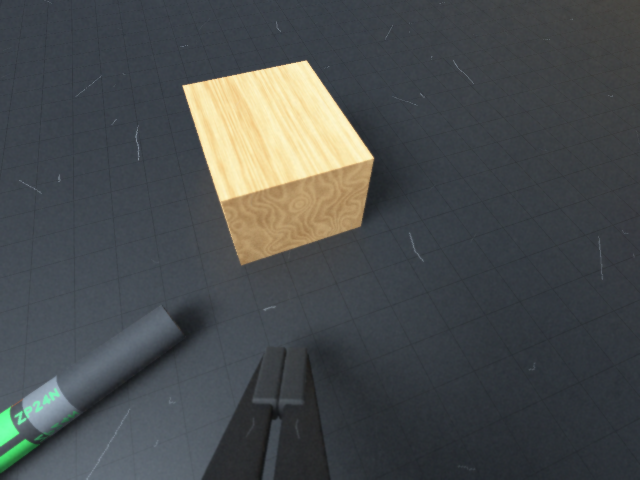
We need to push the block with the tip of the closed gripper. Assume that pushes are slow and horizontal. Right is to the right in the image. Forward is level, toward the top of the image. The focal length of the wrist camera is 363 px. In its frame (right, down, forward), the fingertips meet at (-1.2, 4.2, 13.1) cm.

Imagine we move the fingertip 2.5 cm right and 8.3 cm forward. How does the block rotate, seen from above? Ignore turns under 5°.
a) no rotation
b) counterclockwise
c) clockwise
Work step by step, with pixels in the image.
The push goes from (286, 355) to (346, 183).
In the image, it goes mostly up.
The center of mass is at (275, 158). Projected to the push's height, it's at (276, 170).
The push's line passes right of the center of mass.
Pushing up, right of the center of mass, turns it counterclockwise.
Answer: b

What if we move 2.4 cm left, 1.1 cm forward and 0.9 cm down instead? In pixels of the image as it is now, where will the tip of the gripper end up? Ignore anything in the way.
(229, 333)

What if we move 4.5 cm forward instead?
(292, 249)
